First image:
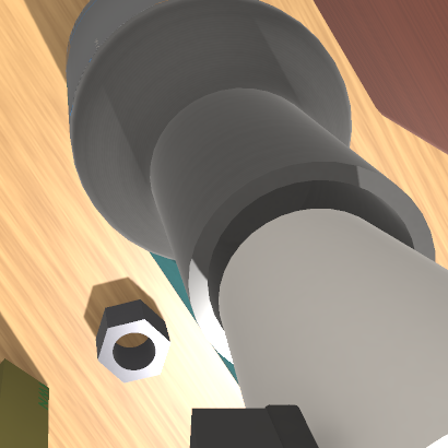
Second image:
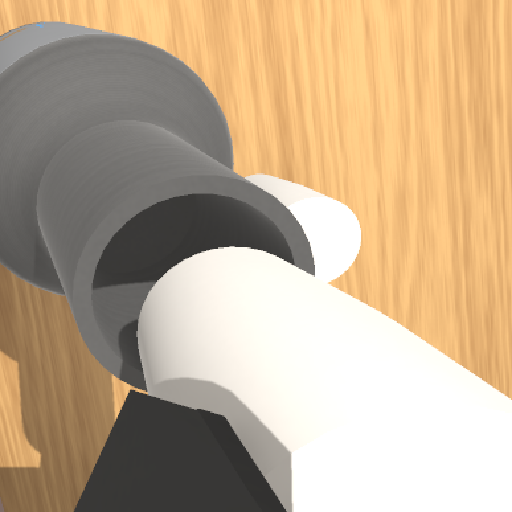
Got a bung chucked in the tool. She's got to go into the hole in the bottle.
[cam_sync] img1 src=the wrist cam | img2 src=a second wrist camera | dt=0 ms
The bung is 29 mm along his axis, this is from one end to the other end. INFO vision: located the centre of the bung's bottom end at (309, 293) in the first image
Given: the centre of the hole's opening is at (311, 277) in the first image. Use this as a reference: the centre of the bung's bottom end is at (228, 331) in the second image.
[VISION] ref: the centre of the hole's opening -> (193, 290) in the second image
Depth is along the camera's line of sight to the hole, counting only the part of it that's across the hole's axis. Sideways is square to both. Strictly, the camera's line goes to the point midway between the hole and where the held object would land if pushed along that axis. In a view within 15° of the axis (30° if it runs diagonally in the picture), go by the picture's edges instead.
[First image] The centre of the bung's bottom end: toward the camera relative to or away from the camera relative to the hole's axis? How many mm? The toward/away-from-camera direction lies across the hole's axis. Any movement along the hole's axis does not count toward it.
2 mm toward

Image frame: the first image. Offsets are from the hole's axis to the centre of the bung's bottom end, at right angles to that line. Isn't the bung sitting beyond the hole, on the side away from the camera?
No

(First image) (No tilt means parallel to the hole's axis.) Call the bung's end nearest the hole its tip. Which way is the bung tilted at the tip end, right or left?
Left

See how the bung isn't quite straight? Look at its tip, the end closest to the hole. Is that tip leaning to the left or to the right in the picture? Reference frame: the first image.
Left

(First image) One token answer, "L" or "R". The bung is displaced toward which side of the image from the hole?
L

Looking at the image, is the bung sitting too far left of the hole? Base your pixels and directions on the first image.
Yes

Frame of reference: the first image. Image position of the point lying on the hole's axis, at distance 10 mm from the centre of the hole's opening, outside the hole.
(352, 334)

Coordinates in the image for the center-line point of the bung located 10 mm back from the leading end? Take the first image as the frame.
(359, 359)

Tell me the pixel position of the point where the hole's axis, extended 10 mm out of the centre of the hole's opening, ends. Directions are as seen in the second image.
(233, 339)

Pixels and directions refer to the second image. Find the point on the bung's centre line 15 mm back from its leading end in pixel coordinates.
(300, 427)

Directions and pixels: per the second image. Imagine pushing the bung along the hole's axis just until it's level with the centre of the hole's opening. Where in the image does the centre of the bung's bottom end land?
(207, 306)

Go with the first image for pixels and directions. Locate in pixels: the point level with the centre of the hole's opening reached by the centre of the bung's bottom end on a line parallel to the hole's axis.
(291, 266)

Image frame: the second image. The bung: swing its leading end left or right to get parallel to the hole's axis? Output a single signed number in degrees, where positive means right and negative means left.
-2

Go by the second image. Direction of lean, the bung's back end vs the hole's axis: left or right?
left
